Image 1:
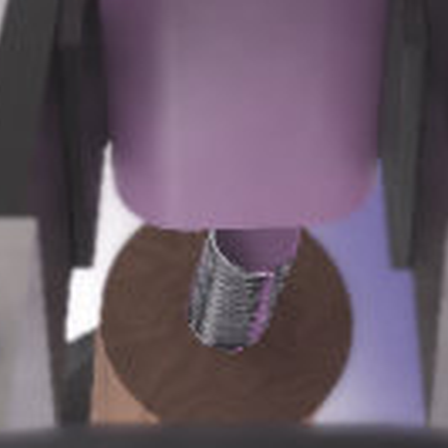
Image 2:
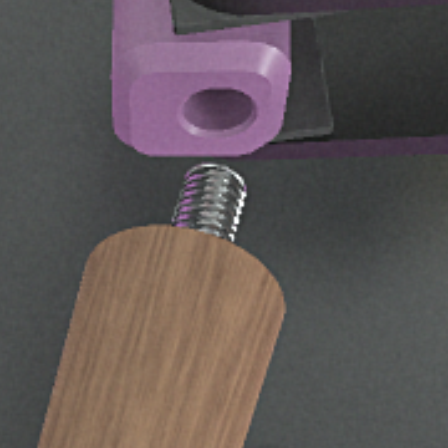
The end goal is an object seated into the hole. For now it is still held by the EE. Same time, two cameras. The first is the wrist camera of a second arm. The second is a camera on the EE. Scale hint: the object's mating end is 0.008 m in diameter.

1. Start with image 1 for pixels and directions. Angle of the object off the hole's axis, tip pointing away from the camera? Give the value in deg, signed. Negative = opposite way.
-13
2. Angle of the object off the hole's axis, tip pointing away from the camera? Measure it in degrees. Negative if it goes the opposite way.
-13
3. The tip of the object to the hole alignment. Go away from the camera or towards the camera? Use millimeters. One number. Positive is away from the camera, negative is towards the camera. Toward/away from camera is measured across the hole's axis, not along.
-0.2
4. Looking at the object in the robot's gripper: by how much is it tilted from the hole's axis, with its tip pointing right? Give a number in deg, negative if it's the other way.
8
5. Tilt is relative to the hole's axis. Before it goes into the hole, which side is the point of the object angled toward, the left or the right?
It's angled toward the right.
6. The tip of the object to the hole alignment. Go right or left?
Left
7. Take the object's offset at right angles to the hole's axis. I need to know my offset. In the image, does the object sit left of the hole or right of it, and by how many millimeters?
Right of it, 1.4 mm
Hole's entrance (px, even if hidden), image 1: [238, 164]
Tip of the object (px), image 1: [254, 232]
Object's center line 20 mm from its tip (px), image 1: [223, 325]
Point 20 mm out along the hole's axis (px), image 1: [237, 310]
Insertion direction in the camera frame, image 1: [0.00, -0.74, -0.67]
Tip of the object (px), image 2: [215, 183]
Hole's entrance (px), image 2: [217, 113]
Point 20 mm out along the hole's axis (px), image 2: [217, 254]
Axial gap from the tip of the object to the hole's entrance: 9.2 mm
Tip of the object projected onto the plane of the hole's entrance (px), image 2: [215, 121]
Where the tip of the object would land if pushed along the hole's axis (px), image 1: [255, 162]
